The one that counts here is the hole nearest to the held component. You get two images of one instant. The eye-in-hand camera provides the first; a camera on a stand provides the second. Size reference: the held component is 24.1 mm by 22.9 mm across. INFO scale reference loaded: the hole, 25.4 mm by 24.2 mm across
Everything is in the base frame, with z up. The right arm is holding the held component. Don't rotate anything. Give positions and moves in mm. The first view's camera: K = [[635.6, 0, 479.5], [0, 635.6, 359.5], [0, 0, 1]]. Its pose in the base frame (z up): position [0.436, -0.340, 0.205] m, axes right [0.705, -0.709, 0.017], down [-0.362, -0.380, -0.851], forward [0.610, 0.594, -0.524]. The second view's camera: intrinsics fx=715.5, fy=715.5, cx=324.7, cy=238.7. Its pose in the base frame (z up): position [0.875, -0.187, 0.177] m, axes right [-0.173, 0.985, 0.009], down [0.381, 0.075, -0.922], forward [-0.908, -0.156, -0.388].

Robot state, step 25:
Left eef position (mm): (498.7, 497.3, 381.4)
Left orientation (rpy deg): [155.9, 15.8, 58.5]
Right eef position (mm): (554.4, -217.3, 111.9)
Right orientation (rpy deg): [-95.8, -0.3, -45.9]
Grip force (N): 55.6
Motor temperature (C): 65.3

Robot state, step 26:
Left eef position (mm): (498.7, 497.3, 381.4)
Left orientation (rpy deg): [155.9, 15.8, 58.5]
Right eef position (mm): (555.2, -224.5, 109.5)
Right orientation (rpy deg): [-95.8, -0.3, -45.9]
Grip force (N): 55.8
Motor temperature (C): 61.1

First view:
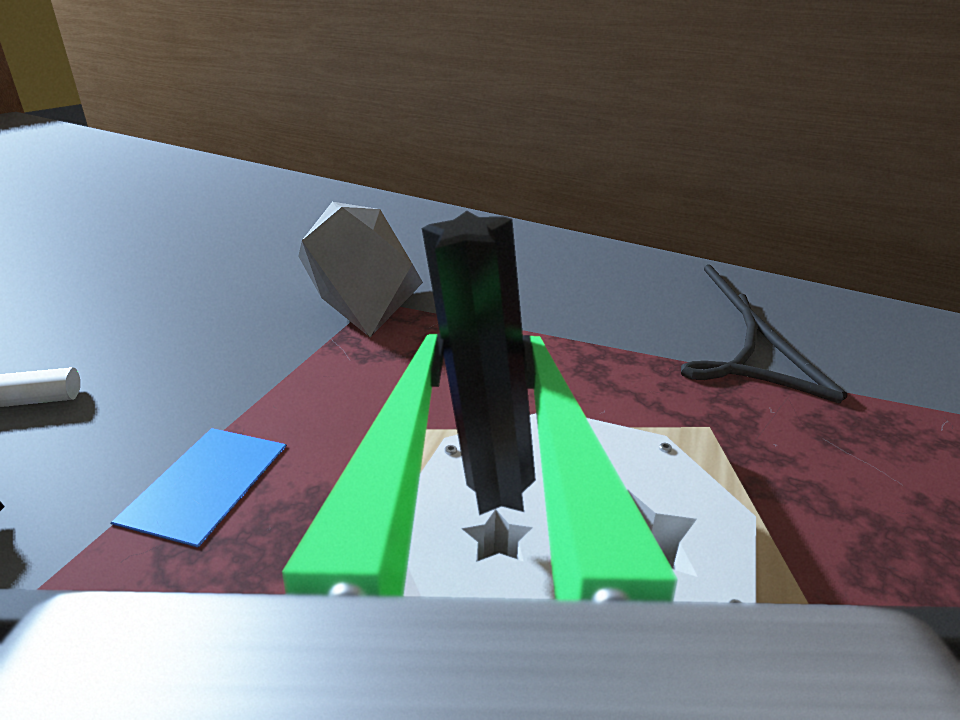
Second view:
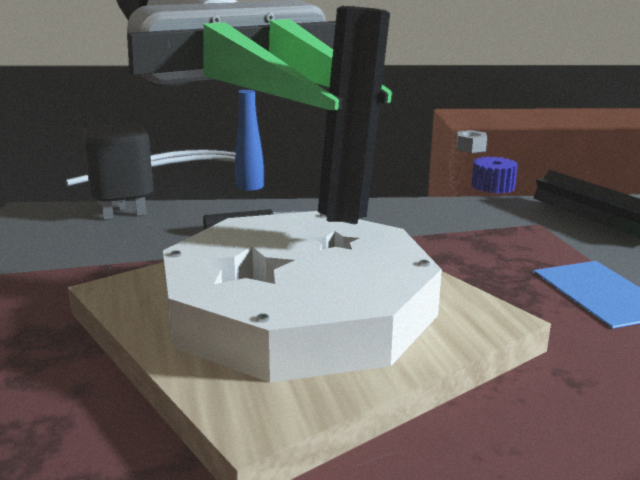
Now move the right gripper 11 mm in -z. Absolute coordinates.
(555.2, -224.5, 98.5)
